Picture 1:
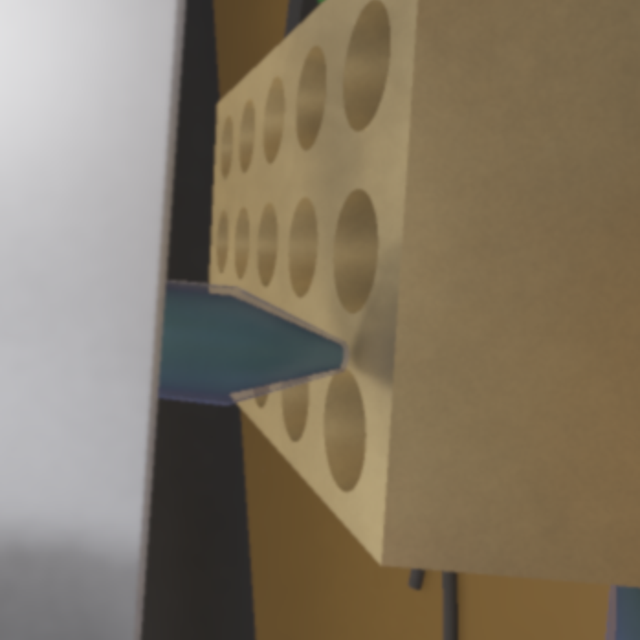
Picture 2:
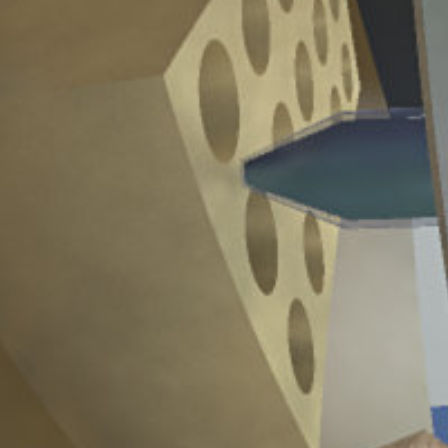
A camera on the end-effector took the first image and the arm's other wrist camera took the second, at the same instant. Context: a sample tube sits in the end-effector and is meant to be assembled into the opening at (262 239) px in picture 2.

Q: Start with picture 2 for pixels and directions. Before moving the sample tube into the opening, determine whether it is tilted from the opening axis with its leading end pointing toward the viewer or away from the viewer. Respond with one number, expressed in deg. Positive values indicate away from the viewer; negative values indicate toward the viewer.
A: -1
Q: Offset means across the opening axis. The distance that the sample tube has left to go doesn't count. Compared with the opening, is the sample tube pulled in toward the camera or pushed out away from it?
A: Pulled in
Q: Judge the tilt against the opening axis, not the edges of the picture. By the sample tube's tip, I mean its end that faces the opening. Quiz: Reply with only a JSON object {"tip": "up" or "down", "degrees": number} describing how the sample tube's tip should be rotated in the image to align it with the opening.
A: {"tip": "down", "degrees": 3}
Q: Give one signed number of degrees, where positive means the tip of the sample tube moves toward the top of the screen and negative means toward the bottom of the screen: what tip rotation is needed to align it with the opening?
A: -3
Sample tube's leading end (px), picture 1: [343, 356]
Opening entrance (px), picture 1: [353, 251]
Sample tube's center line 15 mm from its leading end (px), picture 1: [258, 348]
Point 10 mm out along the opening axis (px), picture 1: [297, 250]
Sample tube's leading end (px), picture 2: [243, 173]
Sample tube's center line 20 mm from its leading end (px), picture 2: [342, 170]
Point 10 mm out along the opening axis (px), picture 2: [307, 236]
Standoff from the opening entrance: 1.8 mm
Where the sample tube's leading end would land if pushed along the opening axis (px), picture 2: [235, 174]
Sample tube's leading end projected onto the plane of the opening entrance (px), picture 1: [353, 357]
